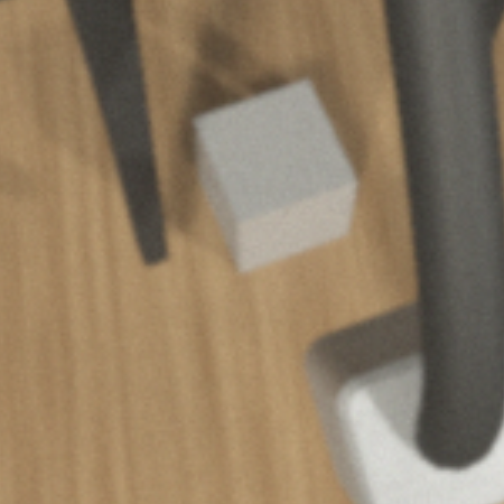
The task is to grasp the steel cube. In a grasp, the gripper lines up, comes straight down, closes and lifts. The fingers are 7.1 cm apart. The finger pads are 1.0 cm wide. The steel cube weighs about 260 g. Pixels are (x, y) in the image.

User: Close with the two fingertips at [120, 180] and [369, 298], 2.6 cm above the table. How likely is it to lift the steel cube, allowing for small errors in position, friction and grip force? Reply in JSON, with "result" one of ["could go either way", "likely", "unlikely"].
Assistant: {"result": "unlikely"}
